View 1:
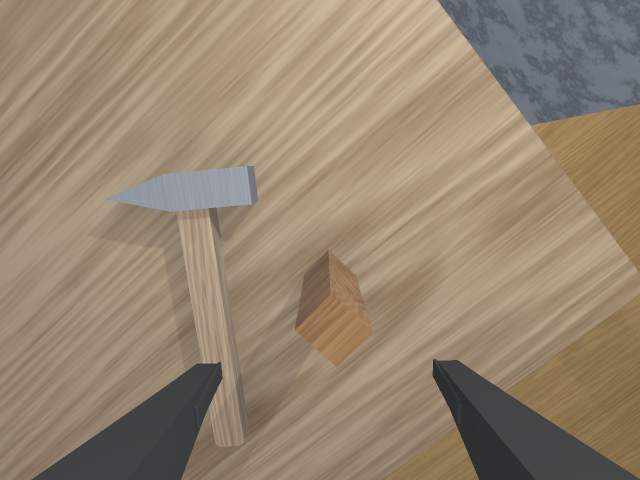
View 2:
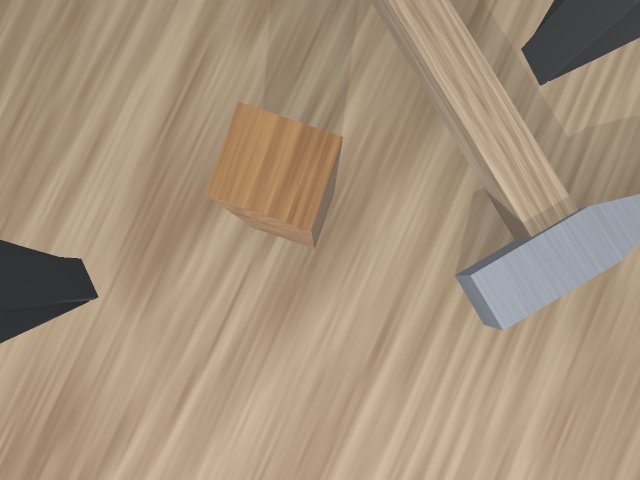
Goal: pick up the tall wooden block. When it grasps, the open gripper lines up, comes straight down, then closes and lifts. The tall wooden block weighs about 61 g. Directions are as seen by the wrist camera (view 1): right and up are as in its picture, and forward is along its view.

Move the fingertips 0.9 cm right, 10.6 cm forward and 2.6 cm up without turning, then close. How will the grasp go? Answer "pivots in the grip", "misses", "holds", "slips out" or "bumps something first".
slips out

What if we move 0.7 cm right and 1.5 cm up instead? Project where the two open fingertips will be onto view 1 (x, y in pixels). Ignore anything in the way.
[240, 327] and [451, 324]

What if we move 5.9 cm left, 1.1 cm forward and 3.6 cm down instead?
[75, 454] and [269, 452]

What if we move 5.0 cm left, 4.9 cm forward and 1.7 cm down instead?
[144, 370] and [298, 368]
